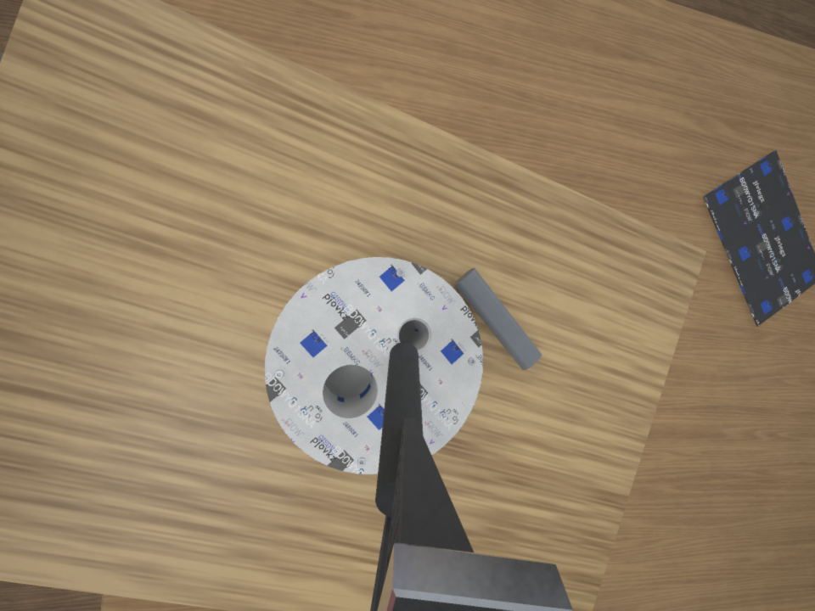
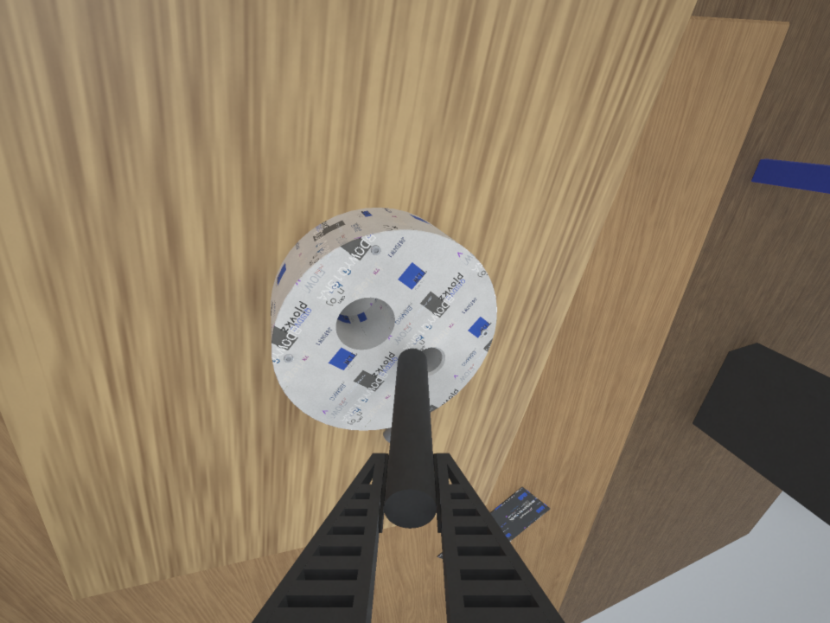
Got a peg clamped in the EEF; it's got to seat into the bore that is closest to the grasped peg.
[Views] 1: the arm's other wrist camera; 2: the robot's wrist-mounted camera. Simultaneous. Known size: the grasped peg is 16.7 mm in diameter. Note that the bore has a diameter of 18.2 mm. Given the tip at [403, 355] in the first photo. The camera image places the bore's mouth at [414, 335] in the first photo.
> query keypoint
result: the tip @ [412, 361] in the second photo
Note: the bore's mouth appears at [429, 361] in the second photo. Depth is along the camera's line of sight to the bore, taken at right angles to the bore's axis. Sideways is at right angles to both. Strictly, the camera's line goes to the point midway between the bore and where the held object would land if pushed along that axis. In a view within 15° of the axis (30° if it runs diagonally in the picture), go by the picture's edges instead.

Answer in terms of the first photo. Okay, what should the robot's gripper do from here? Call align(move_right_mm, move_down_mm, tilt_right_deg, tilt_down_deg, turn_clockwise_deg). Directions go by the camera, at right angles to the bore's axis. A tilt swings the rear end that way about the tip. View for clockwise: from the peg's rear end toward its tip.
align(6.9, -10.7, 11, -18, 0)
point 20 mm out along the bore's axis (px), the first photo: [422, 340]
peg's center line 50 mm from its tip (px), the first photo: [402, 410]
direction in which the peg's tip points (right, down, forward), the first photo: [0.00, -0.36, 0.93]
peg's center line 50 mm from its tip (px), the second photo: [411, 417]
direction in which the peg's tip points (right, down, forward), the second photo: [0.00, -0.36, 0.93]
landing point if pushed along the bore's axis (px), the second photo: [410, 358]
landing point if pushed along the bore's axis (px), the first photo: [402, 354]
